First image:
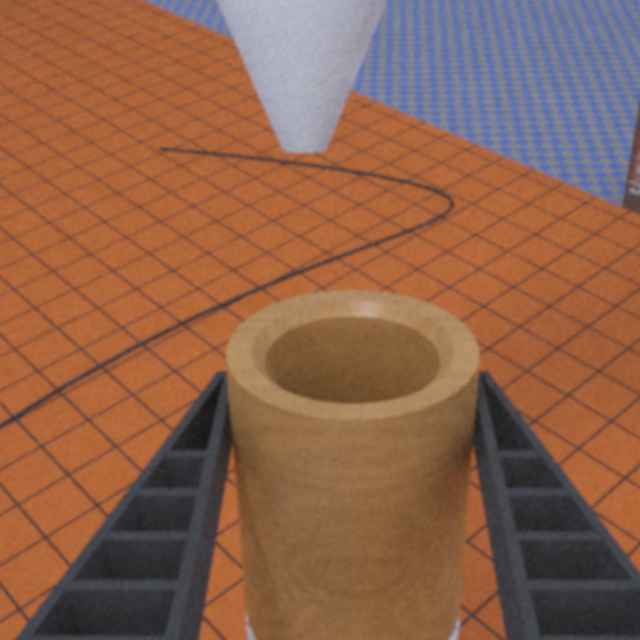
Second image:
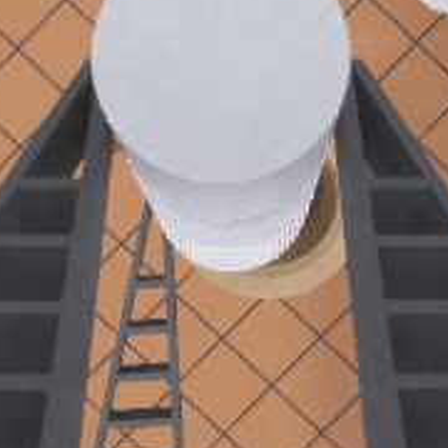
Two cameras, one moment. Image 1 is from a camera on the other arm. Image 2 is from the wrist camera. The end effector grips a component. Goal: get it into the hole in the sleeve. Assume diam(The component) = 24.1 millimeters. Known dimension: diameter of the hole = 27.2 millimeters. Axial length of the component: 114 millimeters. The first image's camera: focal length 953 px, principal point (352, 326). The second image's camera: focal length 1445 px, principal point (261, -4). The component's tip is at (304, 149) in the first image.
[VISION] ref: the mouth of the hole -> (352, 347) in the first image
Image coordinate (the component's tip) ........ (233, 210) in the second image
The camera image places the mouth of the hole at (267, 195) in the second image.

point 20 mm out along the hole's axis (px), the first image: (352, 227)
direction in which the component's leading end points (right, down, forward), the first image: [0.00, 0.95, 0.32]
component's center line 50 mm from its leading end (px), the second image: (229, 163)
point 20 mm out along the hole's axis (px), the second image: (270, 201)
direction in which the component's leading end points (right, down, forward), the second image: [-0.01, 0.27, 0.96]
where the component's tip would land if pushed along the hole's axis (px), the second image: (233, 200)
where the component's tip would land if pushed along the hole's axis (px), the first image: (309, 348)
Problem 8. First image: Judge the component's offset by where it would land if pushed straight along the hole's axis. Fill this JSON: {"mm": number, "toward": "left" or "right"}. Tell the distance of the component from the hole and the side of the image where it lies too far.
{"mm": 7, "toward": "left"}
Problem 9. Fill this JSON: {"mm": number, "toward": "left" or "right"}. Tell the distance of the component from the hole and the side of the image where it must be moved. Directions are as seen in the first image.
{"mm": 7, "toward": "right"}
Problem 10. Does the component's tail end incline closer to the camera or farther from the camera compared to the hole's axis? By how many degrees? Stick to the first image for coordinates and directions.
farther, 11°
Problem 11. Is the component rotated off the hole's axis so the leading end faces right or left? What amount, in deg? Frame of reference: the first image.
0°
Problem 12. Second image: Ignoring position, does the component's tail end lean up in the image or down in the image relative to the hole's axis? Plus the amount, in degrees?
up, 11°
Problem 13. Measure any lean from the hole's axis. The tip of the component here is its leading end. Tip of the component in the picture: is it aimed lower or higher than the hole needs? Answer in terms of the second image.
lower
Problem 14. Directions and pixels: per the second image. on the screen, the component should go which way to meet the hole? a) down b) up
b
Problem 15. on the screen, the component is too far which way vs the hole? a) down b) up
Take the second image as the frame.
a
